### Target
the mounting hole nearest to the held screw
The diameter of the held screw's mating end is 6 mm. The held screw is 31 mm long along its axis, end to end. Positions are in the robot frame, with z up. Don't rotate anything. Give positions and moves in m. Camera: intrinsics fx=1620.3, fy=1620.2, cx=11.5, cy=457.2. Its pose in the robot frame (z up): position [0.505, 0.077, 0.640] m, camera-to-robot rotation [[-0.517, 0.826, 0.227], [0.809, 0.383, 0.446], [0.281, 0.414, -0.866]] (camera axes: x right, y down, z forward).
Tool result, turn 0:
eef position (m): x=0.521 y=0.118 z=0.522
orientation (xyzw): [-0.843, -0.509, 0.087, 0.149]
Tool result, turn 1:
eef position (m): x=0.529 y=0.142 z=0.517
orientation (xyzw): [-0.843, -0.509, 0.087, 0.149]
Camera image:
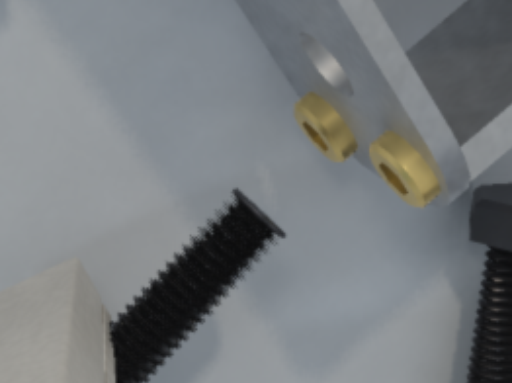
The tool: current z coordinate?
0.517 m
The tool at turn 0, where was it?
x=0.521 y=0.118 z=0.522
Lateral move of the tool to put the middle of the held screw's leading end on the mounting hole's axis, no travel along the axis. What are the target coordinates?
x=0.527 y=0.136 z=0.517
